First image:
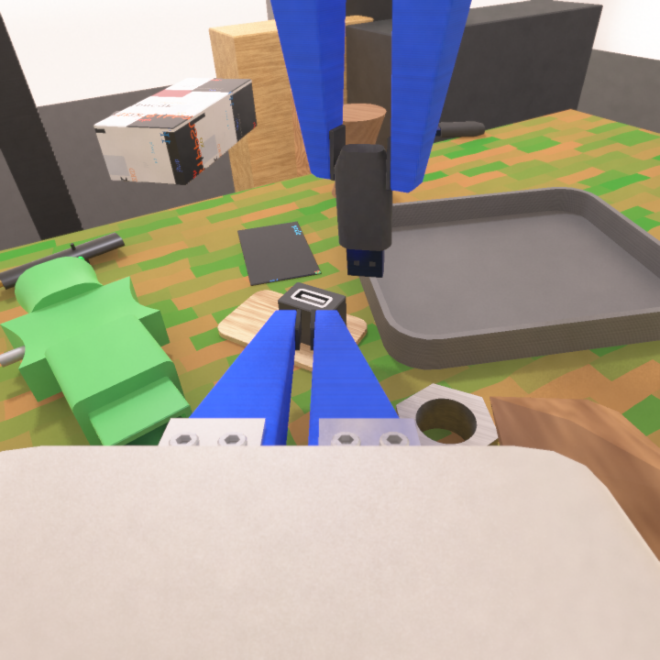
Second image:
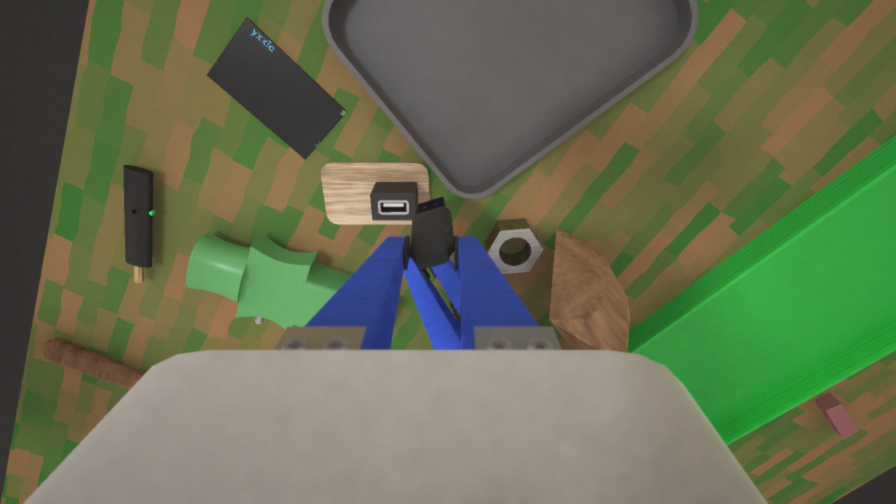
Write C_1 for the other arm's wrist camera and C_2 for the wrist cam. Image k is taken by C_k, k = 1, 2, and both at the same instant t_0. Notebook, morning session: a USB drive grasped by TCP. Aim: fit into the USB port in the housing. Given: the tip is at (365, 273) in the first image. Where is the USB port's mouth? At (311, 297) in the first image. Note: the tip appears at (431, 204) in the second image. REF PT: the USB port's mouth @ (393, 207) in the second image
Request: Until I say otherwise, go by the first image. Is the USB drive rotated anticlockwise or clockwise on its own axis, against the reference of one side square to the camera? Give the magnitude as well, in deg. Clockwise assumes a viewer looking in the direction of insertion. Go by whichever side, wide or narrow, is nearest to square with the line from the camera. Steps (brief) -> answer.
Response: Across its tip, its midline runs from (348, 271) to (383, 274)
Square to the camera, that would run from (348, 273) to (383, 272)
So it's rolled about 10° clockwise
Final answer: 10 deg clockwise
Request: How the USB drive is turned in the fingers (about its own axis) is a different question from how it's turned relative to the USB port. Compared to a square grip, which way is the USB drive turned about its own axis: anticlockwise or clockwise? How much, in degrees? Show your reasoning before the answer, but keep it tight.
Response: Across its tip, its midline runs from (348, 271) to (383, 274)
Square in the fingers, that would run from (350, 268) to (381, 277)
So it's rolled about 18° anticlockwise
Final answer: 18 deg anticlockwise
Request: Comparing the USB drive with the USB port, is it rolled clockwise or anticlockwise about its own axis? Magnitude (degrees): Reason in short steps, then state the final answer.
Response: Across its tip, its midline runs from (348, 271) to (383, 274)
Matched to the USB port, that would run from (350, 268) to (381, 277)
So it's rolled about 18° anticlockwise
Final answer: 18 deg anticlockwise
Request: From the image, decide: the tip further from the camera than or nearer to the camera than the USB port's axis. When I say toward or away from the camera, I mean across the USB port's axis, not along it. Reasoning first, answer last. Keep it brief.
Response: The first image: tip at (365, 273), USB port at (311, 297)
The second image: tip at (431, 204), USB port at (393, 207)
Let g be the gap along the axis, d the offset away from the first image's camera, and s the offset to the right in the first image
s ≈ 19.3 mm
In the first image it looks 7.0 mm out along the axis: 0.82 g + 0.57 d - 0.04 s = 7.0
In the second image it looks -6.0 mm out along the axis: 0.39 g - 0.61 d - 0.69 s = -6.0
Solving: g = 12.3 mm, d = -4.1 mm
Final answer: nearer
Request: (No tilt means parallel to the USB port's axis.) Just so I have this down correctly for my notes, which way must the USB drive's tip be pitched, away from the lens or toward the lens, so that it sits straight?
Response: Toward
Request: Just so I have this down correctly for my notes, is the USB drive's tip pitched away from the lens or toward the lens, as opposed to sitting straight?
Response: Away
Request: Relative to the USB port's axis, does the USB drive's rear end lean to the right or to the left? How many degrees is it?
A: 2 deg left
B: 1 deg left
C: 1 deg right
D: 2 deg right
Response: A
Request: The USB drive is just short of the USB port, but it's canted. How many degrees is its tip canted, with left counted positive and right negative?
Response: -2°
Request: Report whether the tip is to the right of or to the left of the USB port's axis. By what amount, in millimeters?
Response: 19.3 mm right
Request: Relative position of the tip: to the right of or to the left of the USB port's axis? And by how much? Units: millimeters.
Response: 19.3 mm right
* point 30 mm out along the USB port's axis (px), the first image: (305, 222)
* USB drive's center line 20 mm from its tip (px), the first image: (364, 222)
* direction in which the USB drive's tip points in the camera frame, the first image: [0.07, 0.72, 0.69]
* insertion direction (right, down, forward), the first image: [0.05, 0.78, 0.62]
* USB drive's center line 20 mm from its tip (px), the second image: (431, 227)
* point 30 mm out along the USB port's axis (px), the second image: (386, 234)
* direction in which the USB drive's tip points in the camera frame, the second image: [-0.03, -0.55, 0.83]
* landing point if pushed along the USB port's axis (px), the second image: (432, 194)
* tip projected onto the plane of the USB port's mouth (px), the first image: (365, 302)
